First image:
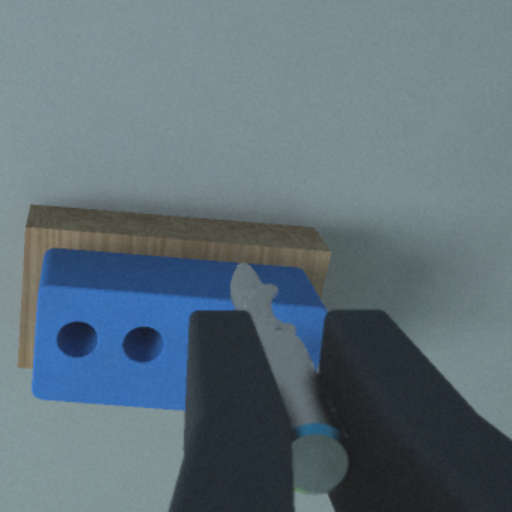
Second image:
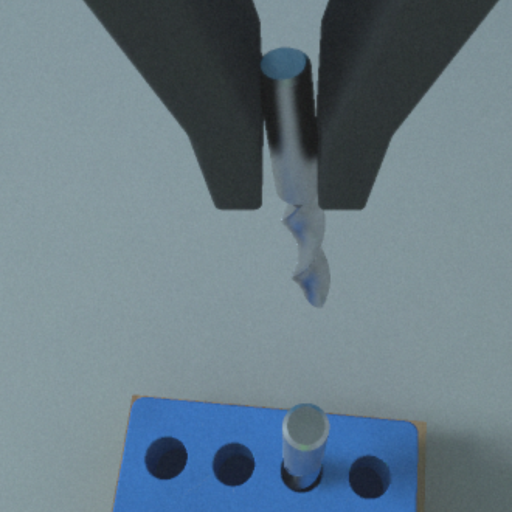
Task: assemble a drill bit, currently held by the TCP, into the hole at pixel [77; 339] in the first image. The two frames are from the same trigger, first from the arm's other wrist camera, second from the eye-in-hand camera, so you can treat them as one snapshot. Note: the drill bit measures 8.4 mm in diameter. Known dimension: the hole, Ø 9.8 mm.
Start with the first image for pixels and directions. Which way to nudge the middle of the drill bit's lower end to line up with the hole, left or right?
left
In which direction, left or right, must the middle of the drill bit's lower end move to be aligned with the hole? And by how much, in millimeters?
left, 38 mm
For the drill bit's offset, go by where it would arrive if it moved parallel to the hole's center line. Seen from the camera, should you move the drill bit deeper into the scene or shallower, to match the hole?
Deeper
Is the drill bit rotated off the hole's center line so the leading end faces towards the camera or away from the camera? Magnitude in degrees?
away, 10 degrees
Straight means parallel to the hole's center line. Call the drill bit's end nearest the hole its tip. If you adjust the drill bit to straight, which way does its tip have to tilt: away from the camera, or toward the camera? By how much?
Toward the camera, 10 degrees
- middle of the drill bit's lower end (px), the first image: (249, 281)
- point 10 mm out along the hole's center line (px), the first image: (76, 361)
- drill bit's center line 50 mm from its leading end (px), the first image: (287, 387)
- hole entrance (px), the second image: (166, 457)
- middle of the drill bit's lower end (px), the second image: (312, 293)
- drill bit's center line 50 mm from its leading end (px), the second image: (293, 147)
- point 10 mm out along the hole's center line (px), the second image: (160, 450)
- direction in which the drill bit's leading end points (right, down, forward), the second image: [0.07, 0.58, 0.81]
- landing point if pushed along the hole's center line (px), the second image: (309, 335)
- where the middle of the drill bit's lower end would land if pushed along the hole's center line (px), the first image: (225, 223)
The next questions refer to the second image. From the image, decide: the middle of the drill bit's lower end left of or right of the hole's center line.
right
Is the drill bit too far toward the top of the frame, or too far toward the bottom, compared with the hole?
Too far toward the top
